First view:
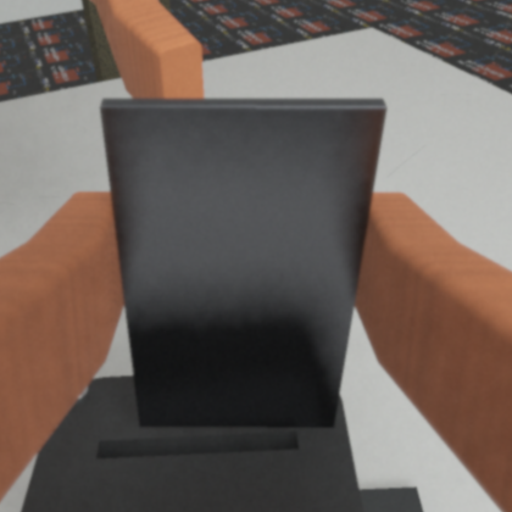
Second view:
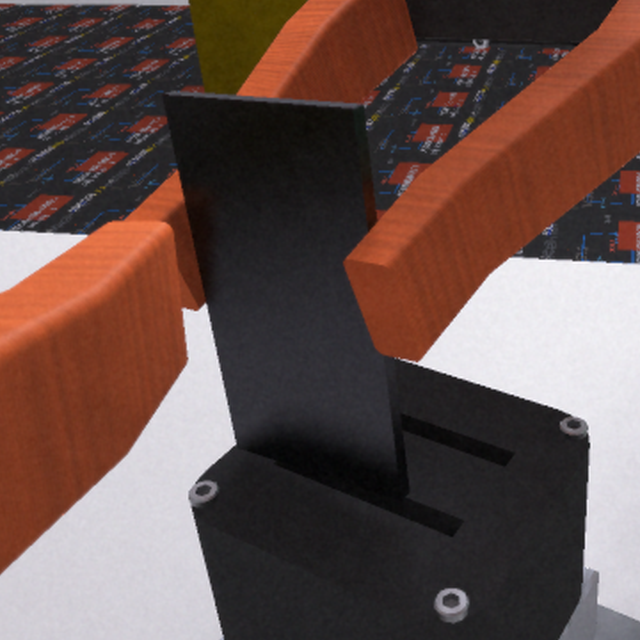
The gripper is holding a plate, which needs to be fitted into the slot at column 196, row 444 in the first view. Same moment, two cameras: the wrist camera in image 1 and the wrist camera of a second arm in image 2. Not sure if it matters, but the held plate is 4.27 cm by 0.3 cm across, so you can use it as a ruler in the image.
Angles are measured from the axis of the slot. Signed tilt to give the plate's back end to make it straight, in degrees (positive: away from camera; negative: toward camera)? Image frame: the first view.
+4°

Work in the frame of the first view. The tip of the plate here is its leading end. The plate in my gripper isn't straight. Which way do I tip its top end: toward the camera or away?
Away from the camera.

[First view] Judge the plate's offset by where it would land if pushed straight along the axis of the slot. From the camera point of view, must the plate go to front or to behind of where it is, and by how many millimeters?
To front, 1.3 mm

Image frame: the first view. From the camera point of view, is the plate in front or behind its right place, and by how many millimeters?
Behind, 1.3 mm

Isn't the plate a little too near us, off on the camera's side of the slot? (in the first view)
No

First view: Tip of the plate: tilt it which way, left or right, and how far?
4° to the right

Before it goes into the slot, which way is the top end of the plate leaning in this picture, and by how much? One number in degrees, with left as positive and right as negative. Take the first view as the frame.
-4°

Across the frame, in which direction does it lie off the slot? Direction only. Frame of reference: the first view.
right
